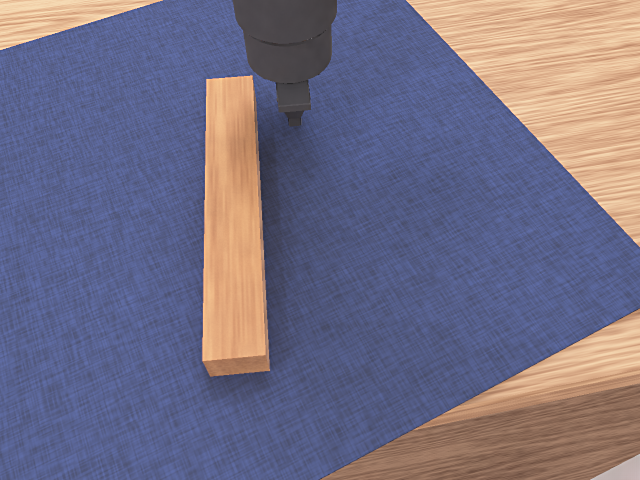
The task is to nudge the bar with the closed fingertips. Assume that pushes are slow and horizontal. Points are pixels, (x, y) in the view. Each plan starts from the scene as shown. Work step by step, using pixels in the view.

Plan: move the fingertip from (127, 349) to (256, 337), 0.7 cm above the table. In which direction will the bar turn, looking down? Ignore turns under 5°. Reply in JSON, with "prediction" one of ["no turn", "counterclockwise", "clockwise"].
Center of mass: (234, 206)
Looking along the push, its line passes 9.3 cm right of the center of mass.
Pushing on the right turns it counterclockwise.
Answer: {"prediction": "counterclockwise"}

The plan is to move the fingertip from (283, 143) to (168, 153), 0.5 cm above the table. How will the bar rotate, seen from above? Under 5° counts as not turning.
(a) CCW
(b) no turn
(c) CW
Center of mass: (234, 206)
Looking along the push, its line passes 5.8 cm right of the center of mass.
Pushing on the right turns it counterclockwise.
Answer: a

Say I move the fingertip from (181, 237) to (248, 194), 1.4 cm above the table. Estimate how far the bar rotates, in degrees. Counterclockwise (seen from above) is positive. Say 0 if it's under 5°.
Center of mass: (234, 206)
Looking along the push, its line passes 0.1 cm left of the center of mass.
That leaves almost no lever to turn it.
Answer: 0
